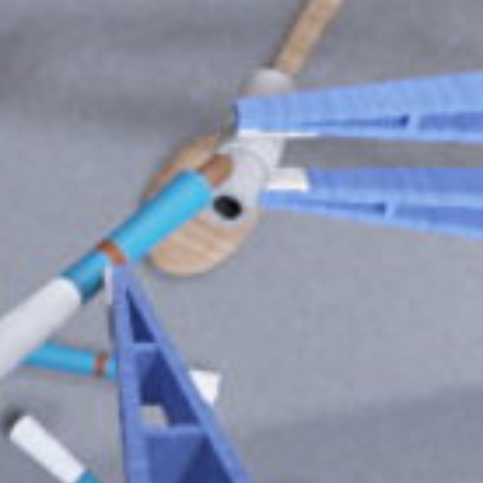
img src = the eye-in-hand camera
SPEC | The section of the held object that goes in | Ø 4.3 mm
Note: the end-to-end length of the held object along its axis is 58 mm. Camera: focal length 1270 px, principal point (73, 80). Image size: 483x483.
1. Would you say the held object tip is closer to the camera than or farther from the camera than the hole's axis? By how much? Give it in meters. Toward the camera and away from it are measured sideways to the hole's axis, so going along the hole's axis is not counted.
closer, 0.0099 m

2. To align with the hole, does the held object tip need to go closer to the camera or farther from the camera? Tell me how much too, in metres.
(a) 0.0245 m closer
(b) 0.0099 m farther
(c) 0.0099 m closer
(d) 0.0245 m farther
b

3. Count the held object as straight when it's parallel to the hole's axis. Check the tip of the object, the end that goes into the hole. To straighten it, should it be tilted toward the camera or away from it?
Away from it

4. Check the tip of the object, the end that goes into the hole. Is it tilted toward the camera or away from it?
Toward the camera

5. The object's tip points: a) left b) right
b

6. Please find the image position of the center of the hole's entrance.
(227, 207)

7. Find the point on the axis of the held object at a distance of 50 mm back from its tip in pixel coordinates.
(18, 334)

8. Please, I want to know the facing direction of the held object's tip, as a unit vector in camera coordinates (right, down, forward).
[0.65, -0.43, 0.63]

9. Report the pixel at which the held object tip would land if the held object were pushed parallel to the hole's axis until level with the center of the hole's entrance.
(228, 158)
